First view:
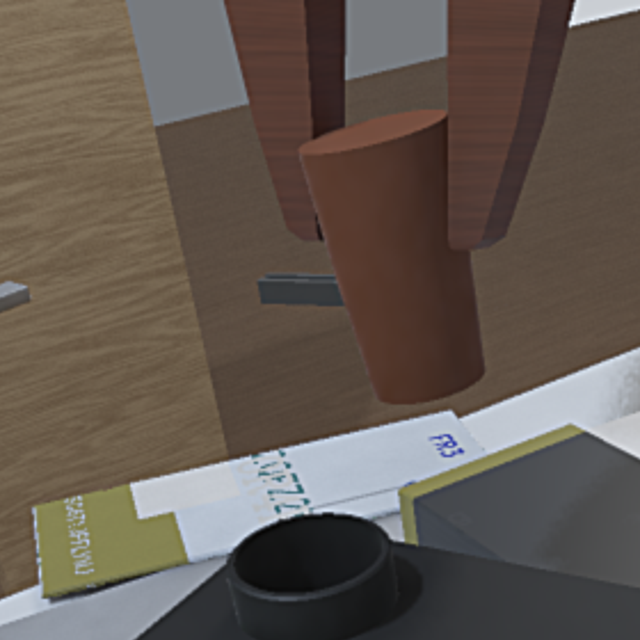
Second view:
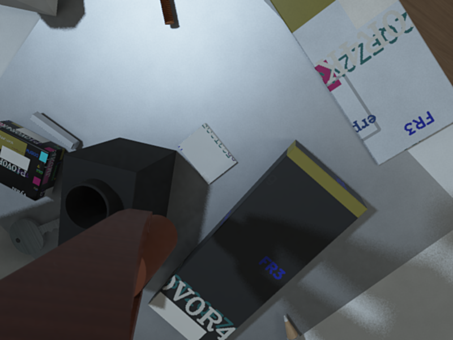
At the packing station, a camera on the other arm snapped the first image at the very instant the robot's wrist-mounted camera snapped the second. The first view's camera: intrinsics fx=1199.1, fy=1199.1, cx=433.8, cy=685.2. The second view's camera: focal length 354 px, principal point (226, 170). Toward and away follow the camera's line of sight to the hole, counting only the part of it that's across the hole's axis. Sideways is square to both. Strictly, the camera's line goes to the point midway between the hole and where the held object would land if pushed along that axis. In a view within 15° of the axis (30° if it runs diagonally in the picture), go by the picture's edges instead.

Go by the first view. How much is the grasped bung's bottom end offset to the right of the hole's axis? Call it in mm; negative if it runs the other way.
23

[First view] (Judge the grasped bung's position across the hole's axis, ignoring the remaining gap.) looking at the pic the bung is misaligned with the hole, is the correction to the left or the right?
to the left

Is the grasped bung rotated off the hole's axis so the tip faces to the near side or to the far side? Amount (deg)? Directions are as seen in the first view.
near side, 4 degrees

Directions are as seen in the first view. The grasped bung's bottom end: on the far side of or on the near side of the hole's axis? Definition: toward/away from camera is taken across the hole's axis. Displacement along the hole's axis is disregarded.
far side

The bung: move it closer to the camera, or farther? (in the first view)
Closer
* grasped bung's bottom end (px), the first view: (429, 381)
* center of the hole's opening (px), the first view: (308, 552)
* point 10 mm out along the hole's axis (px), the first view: (296, 493)
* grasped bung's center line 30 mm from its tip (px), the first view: (387, 198)
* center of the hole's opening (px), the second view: (85, 207)
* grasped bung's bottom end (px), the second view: (157, 235)
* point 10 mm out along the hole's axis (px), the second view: (73, 214)
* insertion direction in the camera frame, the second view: [0.19, -0.23, 0.95]
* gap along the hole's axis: 10 mm
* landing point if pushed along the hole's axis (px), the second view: (165, 227)
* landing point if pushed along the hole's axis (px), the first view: (435, 434)

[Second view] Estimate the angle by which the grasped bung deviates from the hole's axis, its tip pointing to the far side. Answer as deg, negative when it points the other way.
5

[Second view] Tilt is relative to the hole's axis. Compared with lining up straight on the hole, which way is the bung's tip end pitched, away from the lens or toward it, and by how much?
Away from the lens, 5°
